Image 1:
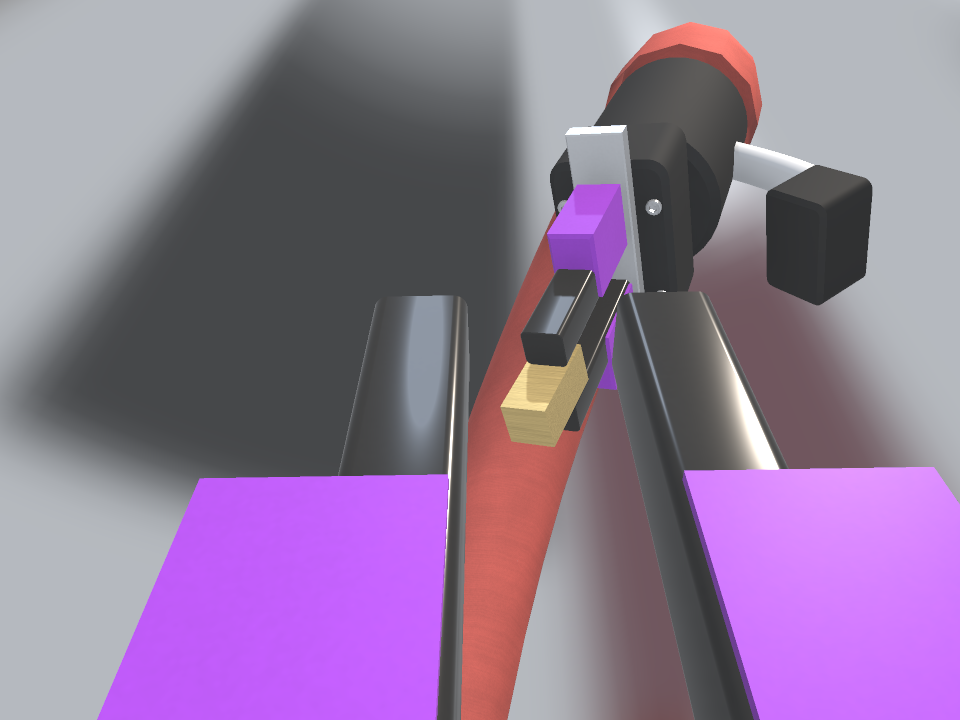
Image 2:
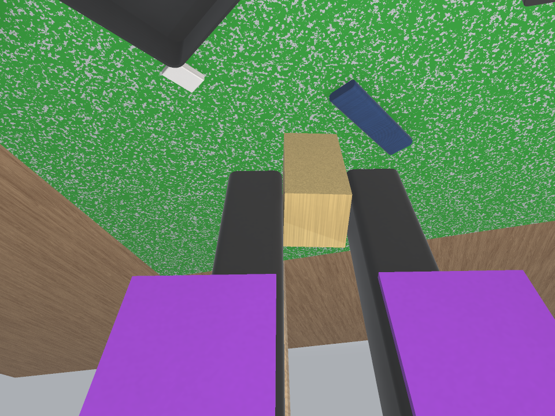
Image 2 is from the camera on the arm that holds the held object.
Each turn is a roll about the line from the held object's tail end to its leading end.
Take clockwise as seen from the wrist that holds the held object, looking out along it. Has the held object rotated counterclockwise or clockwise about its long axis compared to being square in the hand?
Clockwise

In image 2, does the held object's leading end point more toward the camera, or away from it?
Away

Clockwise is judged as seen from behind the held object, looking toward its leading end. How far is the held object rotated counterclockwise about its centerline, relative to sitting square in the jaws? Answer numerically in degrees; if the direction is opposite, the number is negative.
-2
